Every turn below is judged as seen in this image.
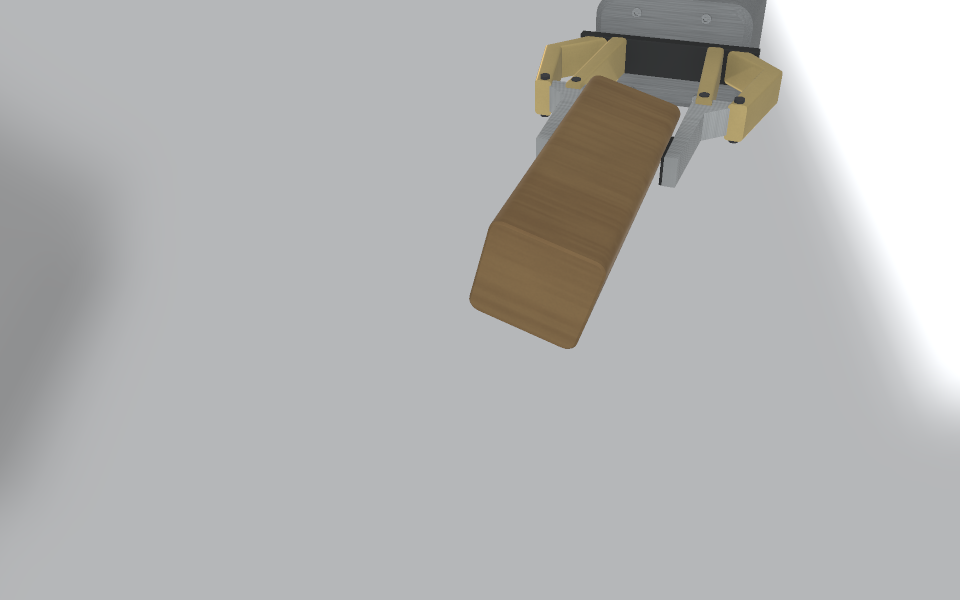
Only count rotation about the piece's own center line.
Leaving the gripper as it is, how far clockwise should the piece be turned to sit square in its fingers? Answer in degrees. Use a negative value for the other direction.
-16

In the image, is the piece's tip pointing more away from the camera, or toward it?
Toward

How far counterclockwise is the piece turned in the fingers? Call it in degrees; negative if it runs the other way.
-16
